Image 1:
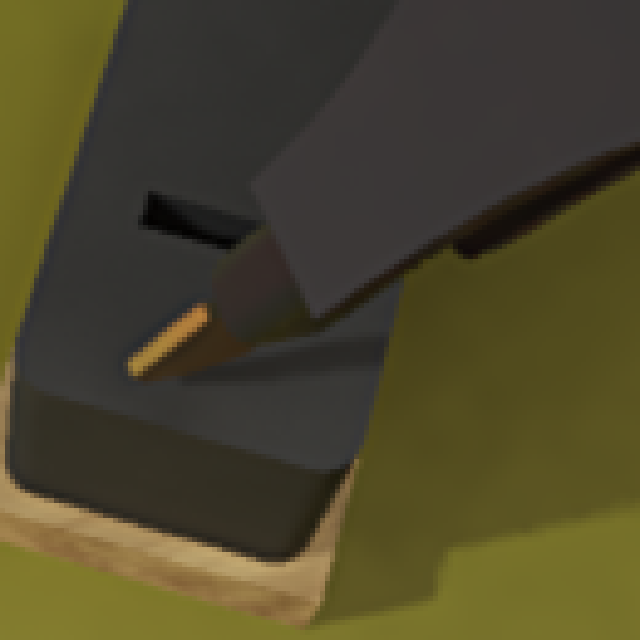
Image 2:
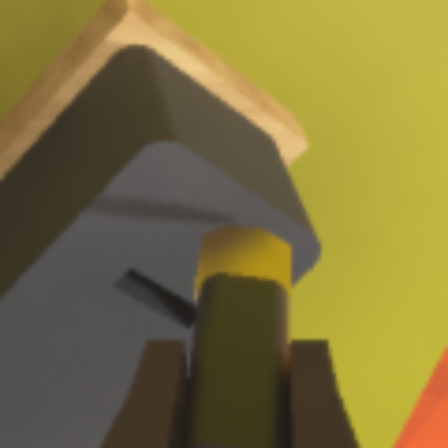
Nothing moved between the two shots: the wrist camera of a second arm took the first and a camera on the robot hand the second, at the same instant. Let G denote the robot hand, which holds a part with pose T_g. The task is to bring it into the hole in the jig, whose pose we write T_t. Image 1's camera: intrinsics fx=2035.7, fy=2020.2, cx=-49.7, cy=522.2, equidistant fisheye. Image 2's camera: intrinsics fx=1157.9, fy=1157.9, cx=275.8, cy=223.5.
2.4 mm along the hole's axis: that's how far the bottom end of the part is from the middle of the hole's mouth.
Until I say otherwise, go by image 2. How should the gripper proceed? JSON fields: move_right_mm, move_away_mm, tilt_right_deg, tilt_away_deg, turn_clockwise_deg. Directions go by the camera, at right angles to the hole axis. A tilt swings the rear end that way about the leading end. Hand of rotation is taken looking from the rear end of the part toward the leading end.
{"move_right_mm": -22.0, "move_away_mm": 13.7, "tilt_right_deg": 10, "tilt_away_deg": 15, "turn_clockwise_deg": 35}
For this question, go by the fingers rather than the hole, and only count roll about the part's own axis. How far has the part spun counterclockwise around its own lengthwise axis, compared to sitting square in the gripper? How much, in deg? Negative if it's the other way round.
-8
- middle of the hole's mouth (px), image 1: (216, 228)
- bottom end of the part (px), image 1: (164, 375)
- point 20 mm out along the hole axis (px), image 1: (234, 161)
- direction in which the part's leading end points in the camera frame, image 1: [-0.30, 0.23, 0.92]
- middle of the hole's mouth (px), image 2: (160, 299)
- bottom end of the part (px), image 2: (246, 228)
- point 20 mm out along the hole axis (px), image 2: (175, 361)
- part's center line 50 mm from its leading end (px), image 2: (240, 350)
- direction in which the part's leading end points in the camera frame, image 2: [0.00, -0.41, 0.91]
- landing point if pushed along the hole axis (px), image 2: (244, 221)
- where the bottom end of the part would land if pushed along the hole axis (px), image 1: (163, 382)
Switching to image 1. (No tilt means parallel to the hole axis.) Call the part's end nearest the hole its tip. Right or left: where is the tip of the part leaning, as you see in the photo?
left
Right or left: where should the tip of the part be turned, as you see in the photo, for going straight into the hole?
right
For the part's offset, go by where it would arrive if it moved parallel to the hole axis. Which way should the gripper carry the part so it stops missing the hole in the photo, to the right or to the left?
It should carry it to the right.
